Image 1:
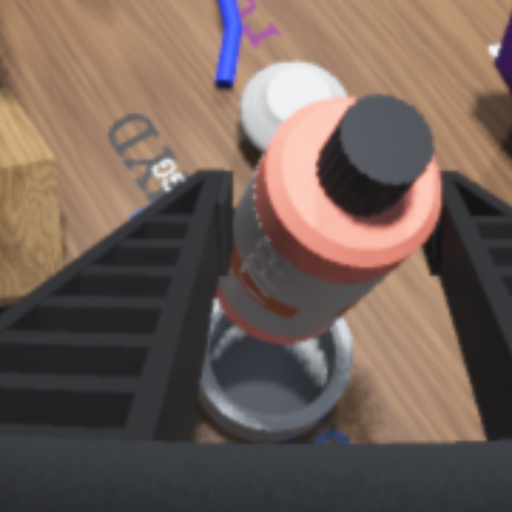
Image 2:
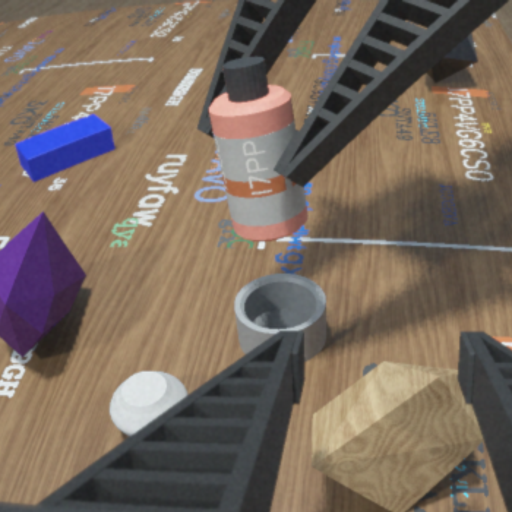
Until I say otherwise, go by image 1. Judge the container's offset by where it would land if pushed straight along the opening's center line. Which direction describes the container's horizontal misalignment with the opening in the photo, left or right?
Left
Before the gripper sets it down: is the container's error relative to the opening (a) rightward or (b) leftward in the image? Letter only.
b
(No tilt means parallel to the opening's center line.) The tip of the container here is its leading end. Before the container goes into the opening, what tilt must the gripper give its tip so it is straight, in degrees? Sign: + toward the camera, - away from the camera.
-3°
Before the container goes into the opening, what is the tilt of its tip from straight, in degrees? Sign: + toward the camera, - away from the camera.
+3°
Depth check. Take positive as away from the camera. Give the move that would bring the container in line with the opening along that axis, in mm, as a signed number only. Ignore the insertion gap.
-3
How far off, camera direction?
3 mm too far from the camera.
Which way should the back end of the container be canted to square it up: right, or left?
It should be canted left.
